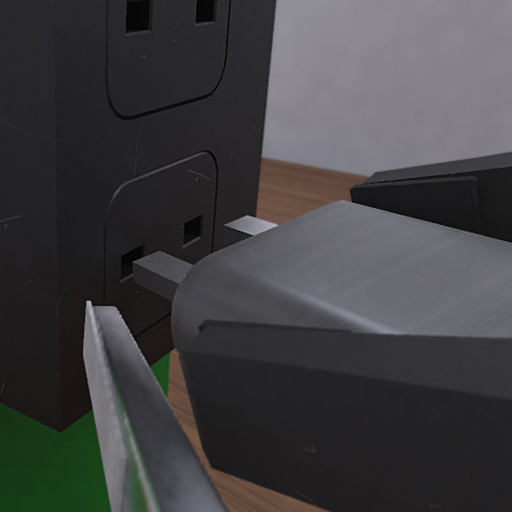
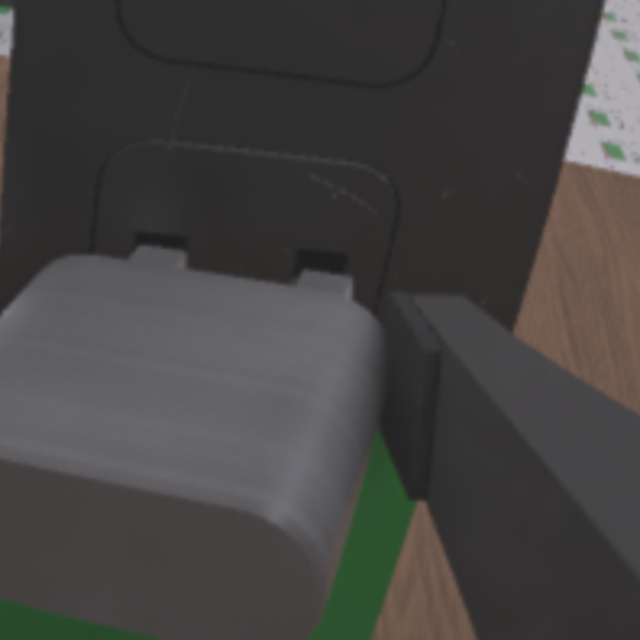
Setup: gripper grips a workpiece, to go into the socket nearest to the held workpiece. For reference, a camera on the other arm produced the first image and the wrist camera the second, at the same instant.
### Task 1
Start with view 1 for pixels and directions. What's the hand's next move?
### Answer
Tilt the workpiece's back end 7° toward the top of the picture and 17° to the far side, pivoting on its leading end. Roll it 6° clockwise, as seen from its back end. Move the workpiece 1 mm toward the bottom of the picture. Then push it straight in.
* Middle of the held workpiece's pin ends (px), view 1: x=190, y=246
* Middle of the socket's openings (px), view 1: x=164, y=246
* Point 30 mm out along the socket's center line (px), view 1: x=324, y=284
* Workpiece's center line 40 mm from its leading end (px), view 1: x=393, y=327
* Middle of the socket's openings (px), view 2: x=240, y=259
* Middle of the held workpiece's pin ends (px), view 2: x=244, y=272
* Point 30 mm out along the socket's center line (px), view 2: x=254, y=389
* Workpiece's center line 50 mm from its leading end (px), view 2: x=115, y=500
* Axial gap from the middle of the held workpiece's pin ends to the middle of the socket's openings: 5 mm
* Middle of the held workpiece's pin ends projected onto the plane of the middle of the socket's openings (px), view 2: x=241, y=252
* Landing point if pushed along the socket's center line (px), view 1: x=165, y=240
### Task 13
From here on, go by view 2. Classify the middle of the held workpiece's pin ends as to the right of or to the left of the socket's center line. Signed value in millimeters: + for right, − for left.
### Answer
0
